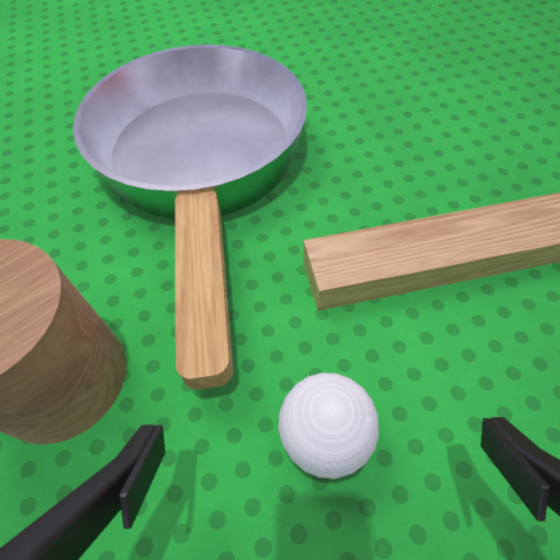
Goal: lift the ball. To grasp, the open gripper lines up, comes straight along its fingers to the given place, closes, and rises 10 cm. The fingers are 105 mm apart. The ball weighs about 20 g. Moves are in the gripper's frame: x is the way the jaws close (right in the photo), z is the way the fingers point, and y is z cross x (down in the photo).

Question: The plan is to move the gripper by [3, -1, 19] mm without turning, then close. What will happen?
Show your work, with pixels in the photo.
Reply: Open fingertips: [185, 405] and [464, 399]
Their height above the table: 35 mm
Way in: clear.
The fingers overlap it by 10 mm from their tips.
They meet a corner or a slope.
That's too steep for friction to hold.
Answer: It slips out of the fingers as they lift.
